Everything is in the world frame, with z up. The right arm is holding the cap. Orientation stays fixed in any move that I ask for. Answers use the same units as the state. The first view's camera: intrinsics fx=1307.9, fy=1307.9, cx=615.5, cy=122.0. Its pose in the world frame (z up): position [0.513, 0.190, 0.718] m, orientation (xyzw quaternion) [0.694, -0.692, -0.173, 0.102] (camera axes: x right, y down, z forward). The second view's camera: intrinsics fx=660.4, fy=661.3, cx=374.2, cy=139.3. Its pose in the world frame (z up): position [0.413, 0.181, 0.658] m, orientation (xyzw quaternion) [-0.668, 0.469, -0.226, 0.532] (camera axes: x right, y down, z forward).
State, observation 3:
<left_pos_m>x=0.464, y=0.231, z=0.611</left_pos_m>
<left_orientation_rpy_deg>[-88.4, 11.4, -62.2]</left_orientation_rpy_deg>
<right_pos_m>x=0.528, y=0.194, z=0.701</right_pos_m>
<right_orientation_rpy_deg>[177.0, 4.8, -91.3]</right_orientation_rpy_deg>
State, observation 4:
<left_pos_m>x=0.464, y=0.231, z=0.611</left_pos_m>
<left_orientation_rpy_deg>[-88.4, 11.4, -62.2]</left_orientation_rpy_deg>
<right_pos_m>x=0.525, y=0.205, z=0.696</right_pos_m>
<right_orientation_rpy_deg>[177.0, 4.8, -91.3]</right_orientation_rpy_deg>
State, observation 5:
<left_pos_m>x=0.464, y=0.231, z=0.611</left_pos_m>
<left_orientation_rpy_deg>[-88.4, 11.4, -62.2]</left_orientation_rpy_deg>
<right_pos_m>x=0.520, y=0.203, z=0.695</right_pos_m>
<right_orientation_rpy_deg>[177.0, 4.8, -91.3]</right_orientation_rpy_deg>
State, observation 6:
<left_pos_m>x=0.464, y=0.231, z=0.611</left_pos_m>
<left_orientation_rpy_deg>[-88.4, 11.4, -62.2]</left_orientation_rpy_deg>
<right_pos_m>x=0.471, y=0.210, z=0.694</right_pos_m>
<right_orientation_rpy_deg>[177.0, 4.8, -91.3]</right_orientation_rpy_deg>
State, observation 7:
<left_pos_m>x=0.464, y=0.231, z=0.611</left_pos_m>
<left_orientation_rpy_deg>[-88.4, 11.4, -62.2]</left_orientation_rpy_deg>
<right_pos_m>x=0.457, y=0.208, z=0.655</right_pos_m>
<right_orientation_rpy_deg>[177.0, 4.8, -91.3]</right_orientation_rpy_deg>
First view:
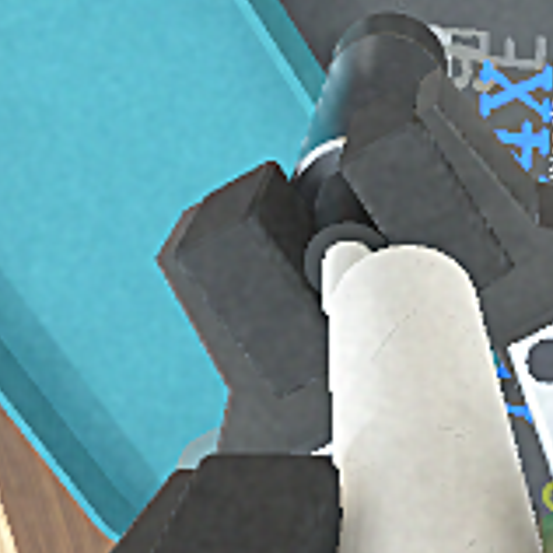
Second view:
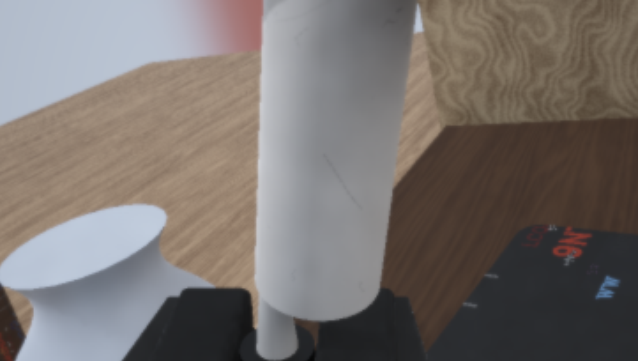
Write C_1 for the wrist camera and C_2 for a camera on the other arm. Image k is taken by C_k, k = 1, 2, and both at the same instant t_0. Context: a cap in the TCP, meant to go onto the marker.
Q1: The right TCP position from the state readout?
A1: x=0.457, y=0.208, z=0.655
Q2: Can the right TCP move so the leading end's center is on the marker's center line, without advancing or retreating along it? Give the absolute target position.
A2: x=0.457, y=0.213, z=0.656
